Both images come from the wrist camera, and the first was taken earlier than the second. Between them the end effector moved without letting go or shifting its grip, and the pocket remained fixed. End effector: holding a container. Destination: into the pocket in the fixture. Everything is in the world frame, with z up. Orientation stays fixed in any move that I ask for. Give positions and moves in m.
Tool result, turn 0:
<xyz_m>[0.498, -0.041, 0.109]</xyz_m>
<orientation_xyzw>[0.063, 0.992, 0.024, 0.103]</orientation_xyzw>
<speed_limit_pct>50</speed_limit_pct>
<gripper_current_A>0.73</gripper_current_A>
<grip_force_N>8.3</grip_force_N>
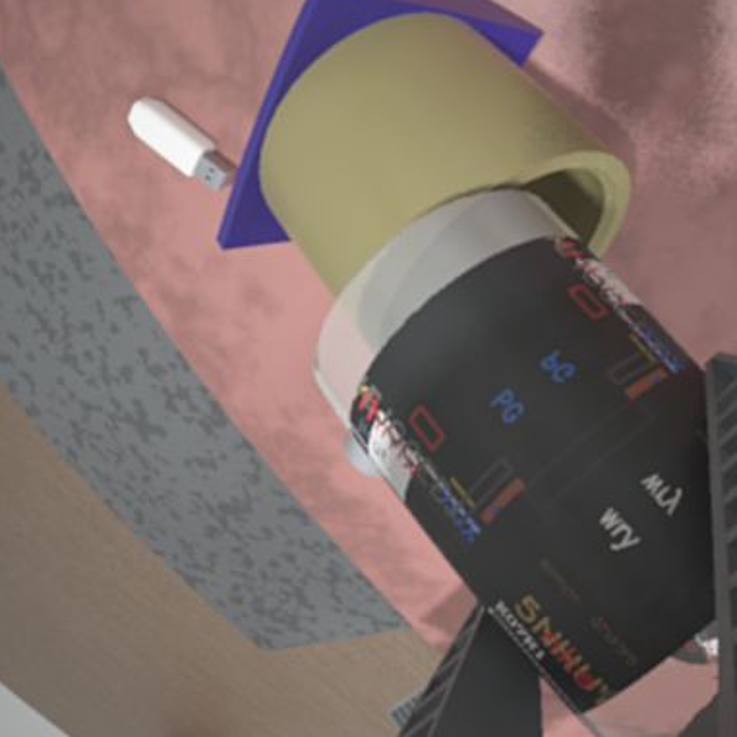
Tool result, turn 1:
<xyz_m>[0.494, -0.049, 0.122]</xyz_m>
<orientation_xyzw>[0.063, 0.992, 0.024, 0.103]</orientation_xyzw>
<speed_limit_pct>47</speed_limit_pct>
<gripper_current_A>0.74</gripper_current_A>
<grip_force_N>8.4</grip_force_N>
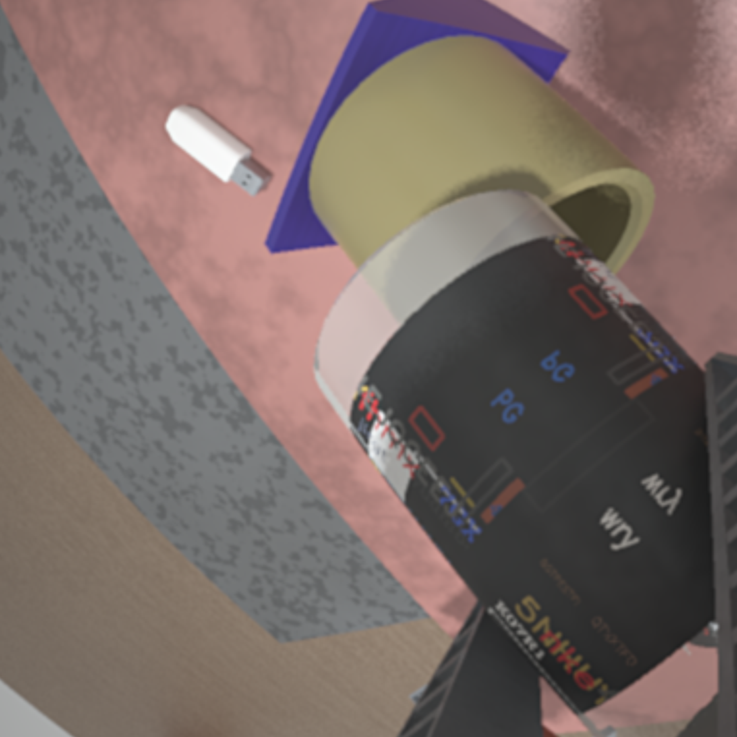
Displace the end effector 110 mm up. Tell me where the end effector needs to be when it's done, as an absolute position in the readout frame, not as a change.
[0.494, -0.049, 0.232]

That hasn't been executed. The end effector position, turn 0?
[0.498, -0.041, 0.109]
